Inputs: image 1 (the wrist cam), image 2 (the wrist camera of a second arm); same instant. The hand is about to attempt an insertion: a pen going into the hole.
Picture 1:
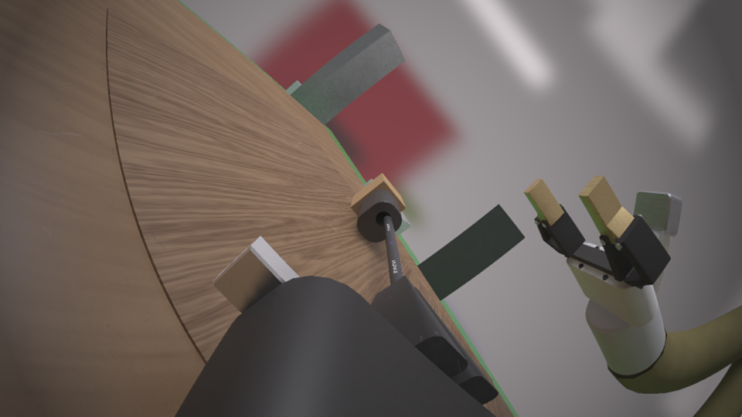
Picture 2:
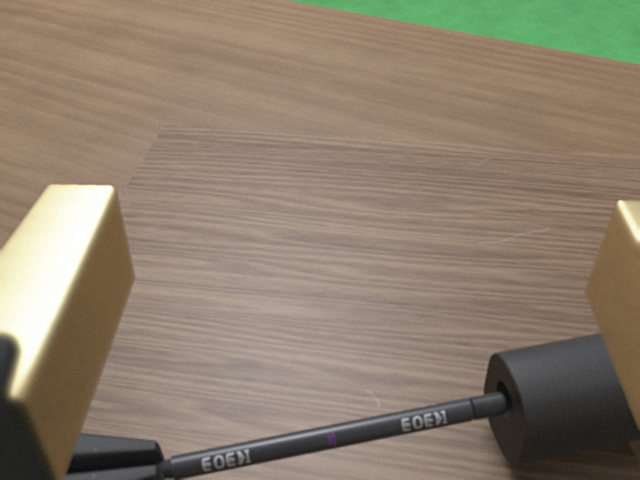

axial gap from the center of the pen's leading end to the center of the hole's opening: 1.4 mm
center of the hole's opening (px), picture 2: (504, 400)
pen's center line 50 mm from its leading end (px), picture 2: (350, 433)
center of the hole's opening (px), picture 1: (383, 219)
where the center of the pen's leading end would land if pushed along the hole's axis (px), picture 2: (508, 401)
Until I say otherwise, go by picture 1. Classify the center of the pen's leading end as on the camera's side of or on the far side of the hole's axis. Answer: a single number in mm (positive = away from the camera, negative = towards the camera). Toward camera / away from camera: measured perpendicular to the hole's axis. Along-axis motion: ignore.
0.6
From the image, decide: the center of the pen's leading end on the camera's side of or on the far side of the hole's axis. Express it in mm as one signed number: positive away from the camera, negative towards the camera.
0.6
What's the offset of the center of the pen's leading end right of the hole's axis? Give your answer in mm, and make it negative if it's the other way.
3.3
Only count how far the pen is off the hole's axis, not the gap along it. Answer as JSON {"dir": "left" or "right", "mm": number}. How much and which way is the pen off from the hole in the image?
{"dir": "right", "mm": 3.3}
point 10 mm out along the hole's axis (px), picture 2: (474, 406)
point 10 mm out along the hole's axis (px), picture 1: (383, 222)
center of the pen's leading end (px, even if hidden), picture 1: (387, 219)
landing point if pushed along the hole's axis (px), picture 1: (387, 219)
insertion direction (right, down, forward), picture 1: [0.02, -0.27, 0.96]
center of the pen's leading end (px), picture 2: (504, 402)
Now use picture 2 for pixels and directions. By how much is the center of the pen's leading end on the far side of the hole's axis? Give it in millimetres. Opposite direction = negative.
-3.3
